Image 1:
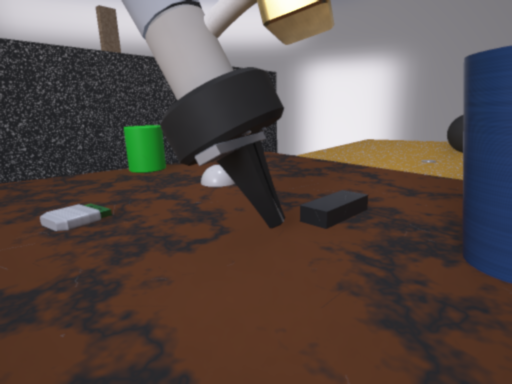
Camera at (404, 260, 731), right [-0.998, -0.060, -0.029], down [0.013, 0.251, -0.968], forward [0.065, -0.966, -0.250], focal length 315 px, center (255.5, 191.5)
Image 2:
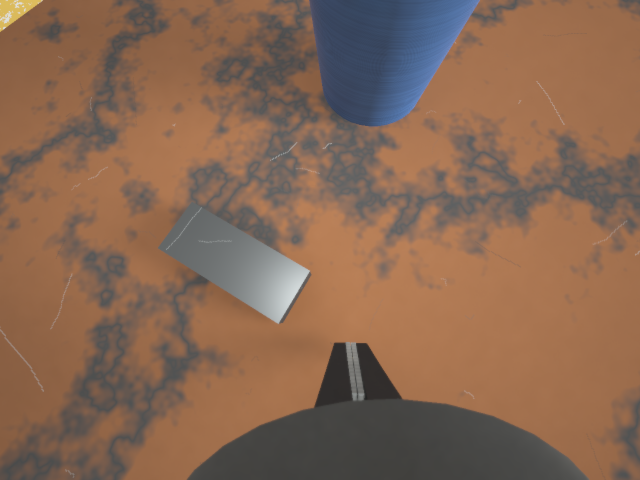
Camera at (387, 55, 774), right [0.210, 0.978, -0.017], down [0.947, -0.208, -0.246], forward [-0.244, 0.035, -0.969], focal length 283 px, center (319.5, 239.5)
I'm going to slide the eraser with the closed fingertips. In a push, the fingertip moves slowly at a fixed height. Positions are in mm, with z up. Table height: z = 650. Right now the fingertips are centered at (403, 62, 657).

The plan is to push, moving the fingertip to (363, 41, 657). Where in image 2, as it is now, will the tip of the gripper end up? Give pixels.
(279, 261)

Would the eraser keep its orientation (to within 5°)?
No

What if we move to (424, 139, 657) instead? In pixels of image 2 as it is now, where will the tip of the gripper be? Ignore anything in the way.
(562, 361)
